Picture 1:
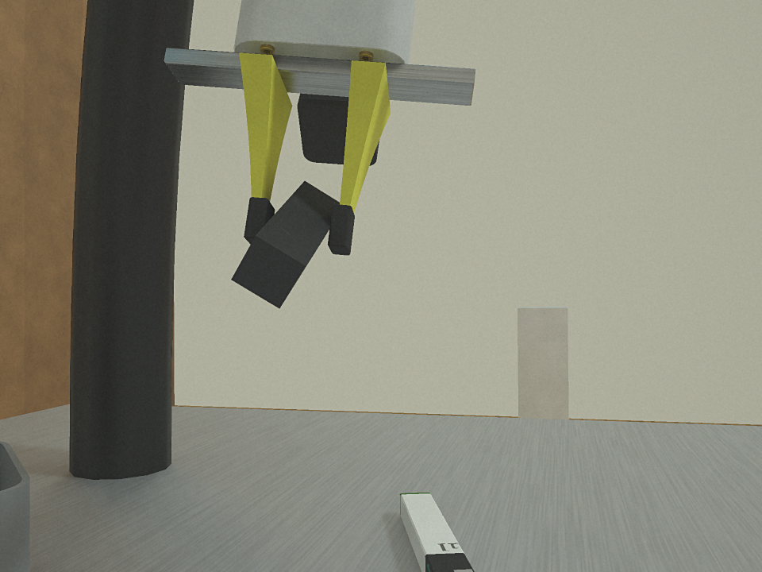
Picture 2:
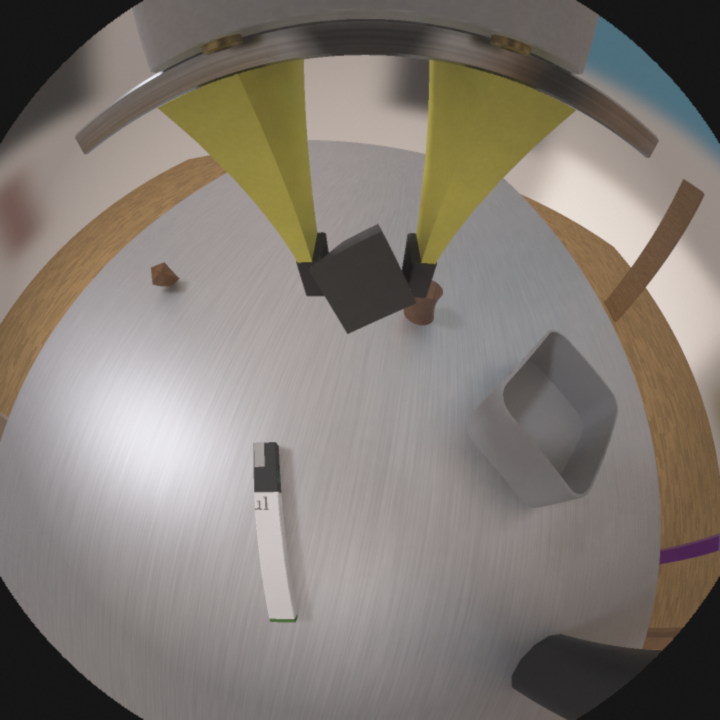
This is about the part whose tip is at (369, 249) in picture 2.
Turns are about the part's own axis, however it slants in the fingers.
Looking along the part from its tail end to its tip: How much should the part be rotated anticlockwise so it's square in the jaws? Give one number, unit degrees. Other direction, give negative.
-28

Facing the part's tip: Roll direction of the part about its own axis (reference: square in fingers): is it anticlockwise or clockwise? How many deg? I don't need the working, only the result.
28 degrees clockwise

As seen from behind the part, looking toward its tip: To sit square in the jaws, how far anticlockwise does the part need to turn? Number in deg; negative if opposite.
-28
